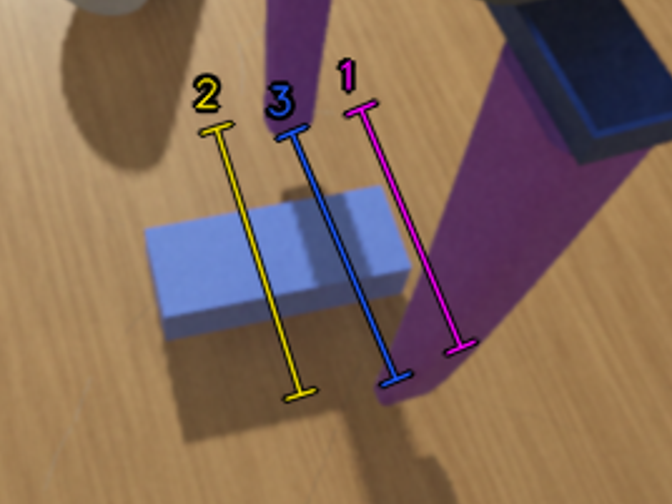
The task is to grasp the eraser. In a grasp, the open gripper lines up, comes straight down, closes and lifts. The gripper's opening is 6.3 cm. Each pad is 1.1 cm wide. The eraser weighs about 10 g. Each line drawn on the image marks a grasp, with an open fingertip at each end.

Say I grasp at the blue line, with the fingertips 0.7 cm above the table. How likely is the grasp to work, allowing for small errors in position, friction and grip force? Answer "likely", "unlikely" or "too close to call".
likely
